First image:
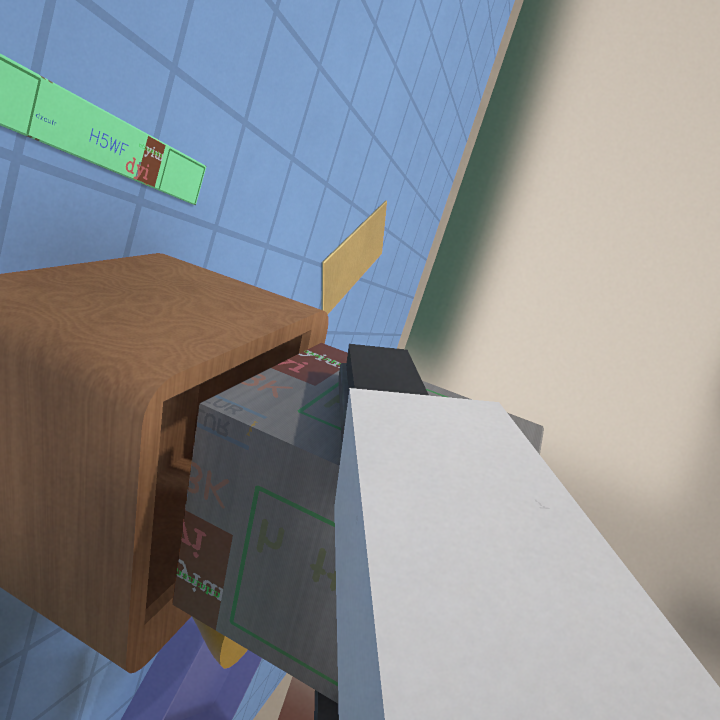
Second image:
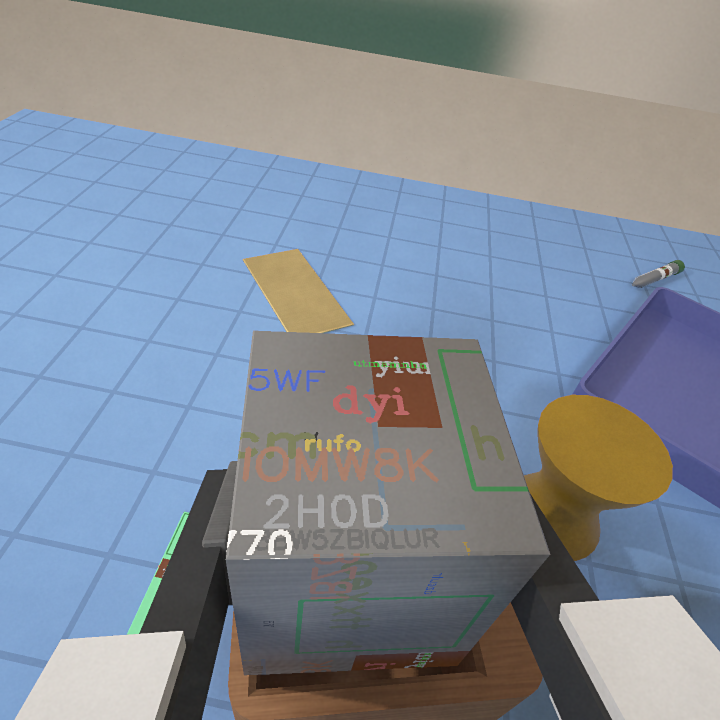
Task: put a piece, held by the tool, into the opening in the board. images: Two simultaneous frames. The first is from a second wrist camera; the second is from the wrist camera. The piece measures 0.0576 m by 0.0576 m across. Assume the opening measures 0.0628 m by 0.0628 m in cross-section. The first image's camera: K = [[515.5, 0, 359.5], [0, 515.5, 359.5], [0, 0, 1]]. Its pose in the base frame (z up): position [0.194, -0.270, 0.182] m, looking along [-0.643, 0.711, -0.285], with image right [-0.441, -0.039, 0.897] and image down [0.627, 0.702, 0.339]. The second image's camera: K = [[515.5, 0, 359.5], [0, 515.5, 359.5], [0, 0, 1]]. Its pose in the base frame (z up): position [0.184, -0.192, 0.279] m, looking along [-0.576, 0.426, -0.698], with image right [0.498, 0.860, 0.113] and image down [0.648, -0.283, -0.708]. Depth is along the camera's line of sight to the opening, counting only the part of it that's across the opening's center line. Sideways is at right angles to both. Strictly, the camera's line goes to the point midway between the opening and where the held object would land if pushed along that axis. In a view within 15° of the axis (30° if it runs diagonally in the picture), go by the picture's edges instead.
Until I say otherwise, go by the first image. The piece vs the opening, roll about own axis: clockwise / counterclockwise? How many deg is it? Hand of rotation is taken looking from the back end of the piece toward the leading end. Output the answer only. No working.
Clockwise, 2 deg
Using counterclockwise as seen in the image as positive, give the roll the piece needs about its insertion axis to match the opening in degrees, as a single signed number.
2
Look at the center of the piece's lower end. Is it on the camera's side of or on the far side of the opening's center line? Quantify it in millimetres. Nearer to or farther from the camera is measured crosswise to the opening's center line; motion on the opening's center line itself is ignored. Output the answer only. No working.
Camera's side, 4.5 mm
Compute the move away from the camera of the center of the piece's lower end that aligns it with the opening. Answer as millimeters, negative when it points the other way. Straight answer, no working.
+4.5
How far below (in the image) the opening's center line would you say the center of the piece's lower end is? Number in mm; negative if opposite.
-2.4
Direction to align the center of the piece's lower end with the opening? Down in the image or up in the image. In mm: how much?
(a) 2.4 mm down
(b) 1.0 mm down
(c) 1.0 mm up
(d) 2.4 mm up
a
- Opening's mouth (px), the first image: [237, 460]
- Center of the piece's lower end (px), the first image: [253, 459]
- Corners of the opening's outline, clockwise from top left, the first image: [169, 406], [307, 336], [277, 492], [150, 614]
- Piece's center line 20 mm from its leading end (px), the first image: [315, 488]
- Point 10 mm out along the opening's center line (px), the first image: [266, 474]
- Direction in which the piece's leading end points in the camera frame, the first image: [-0.90, -0.34, 0.28]
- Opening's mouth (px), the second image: [360, 566]
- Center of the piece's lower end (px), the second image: [347, 565]
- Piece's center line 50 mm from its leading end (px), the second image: [367, 475]
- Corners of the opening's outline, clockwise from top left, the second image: [263, 483], [435, 479], [478, 669], [255, 687]
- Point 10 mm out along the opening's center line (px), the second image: [363, 552]
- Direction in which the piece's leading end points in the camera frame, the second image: [-0.11, 0.71, 0.70]
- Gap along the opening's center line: 6.1 mm
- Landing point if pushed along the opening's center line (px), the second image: [345, 573]
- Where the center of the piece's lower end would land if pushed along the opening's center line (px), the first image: [235, 450]
